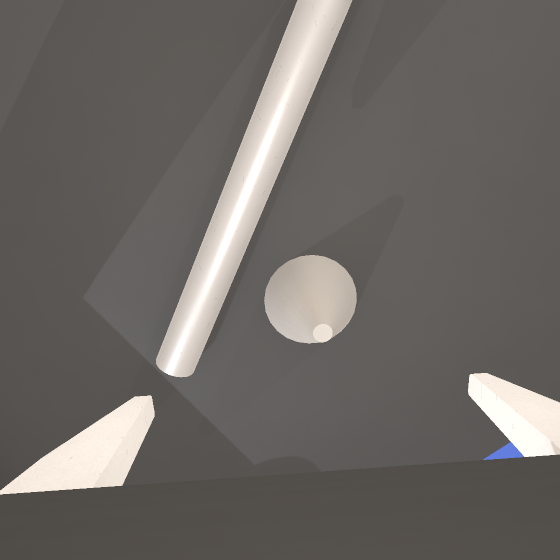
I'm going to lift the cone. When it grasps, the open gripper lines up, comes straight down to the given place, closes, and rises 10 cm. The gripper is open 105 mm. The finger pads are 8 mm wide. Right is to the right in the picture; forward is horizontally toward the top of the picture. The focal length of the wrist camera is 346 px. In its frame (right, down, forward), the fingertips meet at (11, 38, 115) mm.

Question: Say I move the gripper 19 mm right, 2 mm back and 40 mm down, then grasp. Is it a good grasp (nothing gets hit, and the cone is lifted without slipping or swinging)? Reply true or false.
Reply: false
